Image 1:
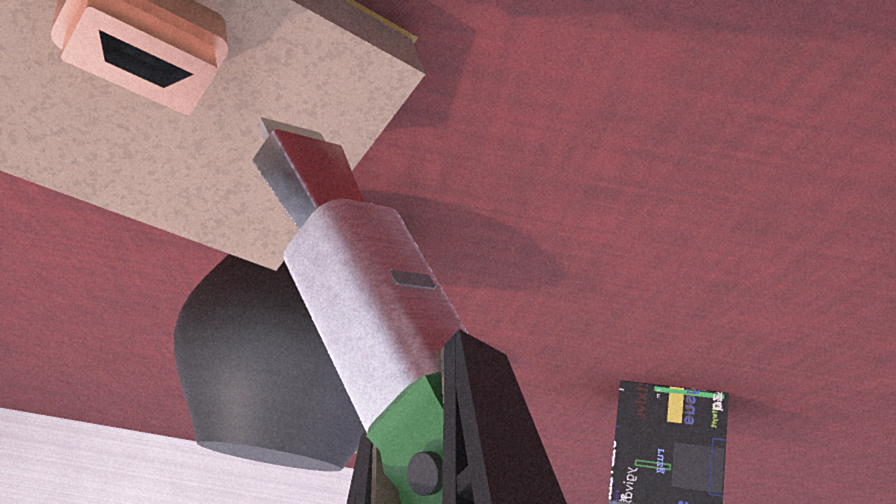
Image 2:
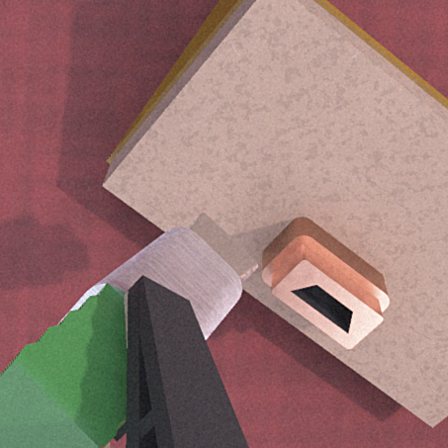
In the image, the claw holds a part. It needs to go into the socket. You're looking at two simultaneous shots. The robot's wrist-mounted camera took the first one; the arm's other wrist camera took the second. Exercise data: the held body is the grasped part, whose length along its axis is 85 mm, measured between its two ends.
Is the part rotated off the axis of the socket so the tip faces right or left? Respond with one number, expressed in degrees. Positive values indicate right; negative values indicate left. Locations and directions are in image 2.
13

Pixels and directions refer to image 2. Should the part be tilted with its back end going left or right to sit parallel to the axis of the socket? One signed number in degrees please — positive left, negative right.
-13

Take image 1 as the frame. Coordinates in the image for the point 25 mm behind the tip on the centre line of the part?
[342, 236]

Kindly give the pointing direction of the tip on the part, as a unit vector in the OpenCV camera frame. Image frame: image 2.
[0.37, -0.23, 0.90]

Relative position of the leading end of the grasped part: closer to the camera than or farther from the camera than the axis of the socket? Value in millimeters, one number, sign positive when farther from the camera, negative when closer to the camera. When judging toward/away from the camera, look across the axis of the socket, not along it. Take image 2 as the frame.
-16

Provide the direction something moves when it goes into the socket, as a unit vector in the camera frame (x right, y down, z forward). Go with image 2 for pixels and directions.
[0.13, -0.44, 0.89]

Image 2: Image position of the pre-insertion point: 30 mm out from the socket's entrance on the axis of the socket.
[337, 396]

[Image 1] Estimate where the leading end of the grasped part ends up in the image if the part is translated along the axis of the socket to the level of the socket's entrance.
[285, 123]

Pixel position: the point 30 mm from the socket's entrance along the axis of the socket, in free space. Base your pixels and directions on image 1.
[136, 176]

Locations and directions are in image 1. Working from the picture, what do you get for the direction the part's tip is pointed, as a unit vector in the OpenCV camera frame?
[-0.45, -0.74, 0.50]

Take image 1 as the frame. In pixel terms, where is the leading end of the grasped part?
[286, 131]

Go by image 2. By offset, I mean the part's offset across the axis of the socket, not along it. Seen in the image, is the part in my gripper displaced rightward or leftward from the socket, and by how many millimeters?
Leftward, 20 mm

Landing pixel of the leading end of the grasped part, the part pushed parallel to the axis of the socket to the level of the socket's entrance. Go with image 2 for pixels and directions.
[227, 237]

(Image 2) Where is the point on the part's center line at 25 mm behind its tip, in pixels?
[187, 281]

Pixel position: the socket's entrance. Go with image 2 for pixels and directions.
[327, 305]

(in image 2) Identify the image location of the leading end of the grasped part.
[226, 243]

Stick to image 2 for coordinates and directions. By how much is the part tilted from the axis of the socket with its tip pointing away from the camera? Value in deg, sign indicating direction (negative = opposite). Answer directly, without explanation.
13

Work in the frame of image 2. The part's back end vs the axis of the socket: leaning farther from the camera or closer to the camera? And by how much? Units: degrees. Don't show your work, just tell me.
13° closer

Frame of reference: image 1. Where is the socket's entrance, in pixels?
[141, 63]

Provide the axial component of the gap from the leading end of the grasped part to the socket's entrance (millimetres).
2
